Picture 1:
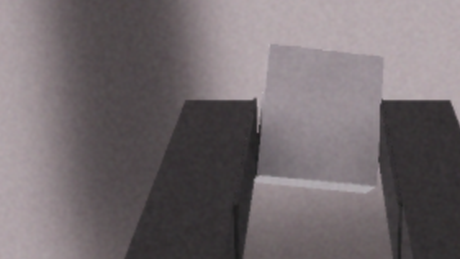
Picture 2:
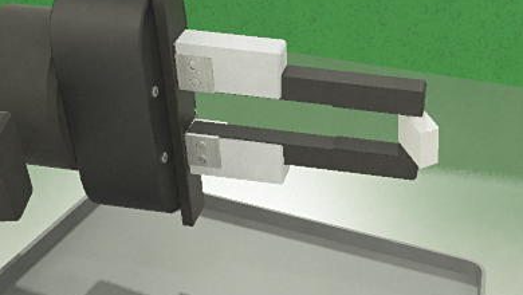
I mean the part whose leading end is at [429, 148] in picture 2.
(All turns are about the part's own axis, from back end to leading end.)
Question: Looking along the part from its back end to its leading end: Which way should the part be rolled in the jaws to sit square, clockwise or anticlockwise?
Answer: Anticlockwise

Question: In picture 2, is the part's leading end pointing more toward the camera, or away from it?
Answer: Toward
